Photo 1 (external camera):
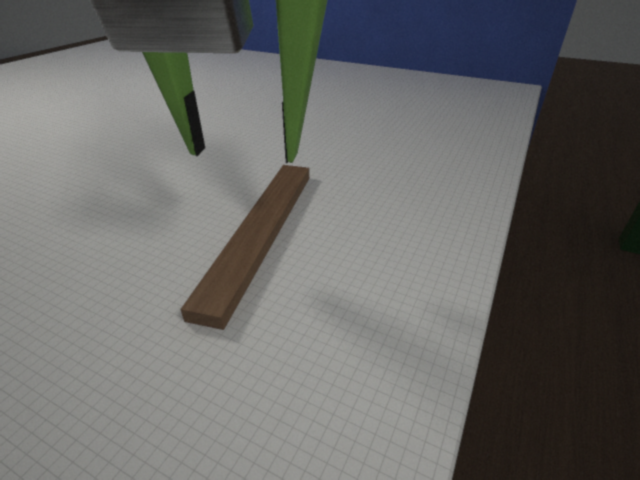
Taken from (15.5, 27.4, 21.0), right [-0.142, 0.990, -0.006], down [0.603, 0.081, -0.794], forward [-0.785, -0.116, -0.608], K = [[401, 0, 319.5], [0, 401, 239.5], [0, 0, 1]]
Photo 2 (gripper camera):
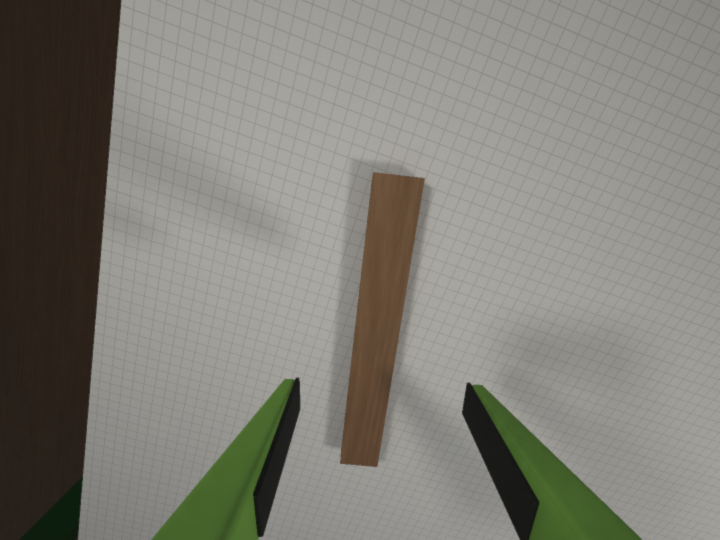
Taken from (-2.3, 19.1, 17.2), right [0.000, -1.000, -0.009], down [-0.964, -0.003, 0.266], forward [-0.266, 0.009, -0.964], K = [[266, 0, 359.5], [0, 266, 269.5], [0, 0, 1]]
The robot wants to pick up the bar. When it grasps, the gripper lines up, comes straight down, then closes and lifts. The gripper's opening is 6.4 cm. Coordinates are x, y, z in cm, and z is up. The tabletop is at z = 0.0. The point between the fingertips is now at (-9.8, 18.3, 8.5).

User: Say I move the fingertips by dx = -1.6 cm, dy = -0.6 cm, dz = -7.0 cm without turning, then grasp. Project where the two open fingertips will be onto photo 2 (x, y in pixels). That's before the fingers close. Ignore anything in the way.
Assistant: (334, 337) and (431, 340)

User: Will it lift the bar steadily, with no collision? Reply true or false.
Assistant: false

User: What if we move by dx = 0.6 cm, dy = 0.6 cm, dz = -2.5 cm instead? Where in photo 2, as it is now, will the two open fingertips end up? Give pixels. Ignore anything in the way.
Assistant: (299, 344) and (433, 348)

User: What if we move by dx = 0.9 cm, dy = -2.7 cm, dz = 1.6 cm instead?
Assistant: (371, 405) and (570, 411)
